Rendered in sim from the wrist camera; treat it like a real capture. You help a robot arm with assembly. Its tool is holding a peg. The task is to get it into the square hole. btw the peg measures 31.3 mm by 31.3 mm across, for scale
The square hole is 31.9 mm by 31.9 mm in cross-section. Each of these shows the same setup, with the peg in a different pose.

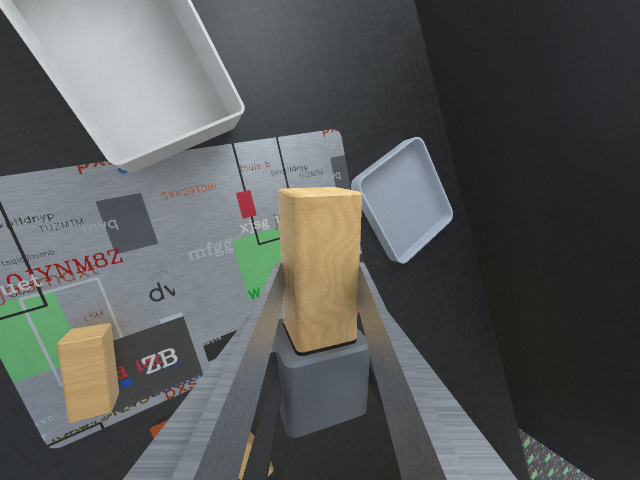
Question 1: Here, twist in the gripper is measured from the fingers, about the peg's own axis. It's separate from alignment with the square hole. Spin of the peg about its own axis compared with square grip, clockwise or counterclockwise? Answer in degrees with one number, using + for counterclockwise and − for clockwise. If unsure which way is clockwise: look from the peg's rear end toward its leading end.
21
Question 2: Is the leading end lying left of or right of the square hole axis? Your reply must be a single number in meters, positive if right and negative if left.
0.0001
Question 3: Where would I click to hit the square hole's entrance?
(317, 331)
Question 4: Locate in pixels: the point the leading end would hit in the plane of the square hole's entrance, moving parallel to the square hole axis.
(318, 331)
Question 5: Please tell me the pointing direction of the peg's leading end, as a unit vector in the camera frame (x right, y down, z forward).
[0.00, 0.96, 0.26]
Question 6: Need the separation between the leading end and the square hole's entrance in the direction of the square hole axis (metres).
0.0008 m

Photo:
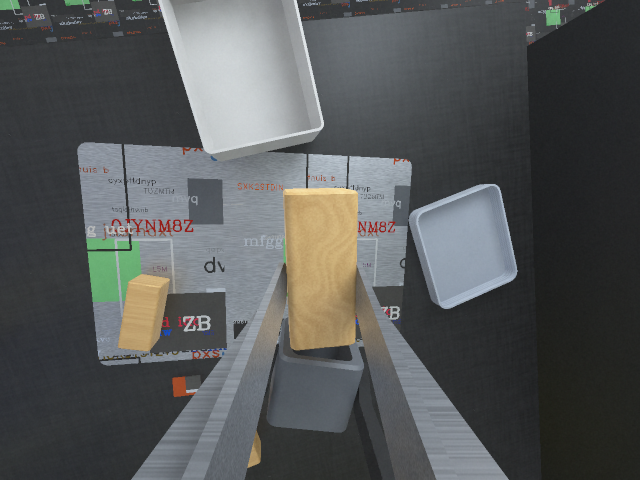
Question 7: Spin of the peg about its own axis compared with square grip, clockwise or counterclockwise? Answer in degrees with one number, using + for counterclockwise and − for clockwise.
8
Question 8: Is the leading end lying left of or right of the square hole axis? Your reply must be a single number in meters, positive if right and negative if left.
-0.0018
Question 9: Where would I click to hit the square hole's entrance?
(321, 339)
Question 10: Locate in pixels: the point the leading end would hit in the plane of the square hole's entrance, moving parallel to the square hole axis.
(315, 348)
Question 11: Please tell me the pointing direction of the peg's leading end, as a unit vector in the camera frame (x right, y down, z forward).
[0.01, 0.97, 0.23]
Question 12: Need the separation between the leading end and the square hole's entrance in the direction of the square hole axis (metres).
0.0105 m

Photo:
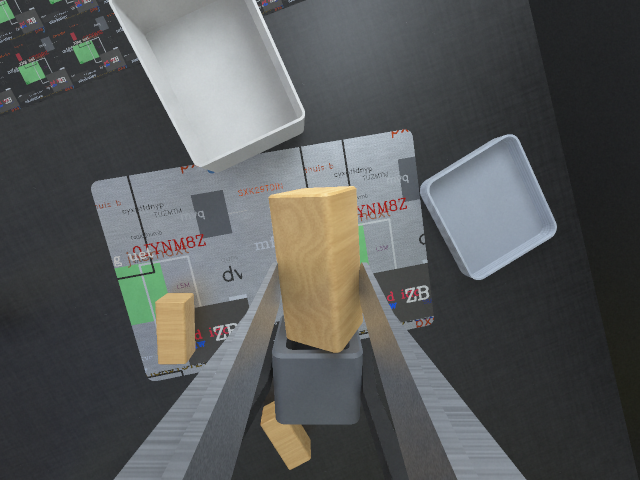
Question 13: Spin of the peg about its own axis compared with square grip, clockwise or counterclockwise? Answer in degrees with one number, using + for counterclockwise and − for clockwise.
-30
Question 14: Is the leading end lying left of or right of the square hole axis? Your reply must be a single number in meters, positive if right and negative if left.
0.0043
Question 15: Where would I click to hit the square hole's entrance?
(317, 330)
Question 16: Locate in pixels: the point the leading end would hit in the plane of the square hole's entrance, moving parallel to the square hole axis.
(325, 335)
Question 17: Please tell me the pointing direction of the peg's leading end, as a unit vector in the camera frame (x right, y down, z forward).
[0.08, 0.96, 0.26]
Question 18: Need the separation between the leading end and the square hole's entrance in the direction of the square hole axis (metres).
0.0030 m
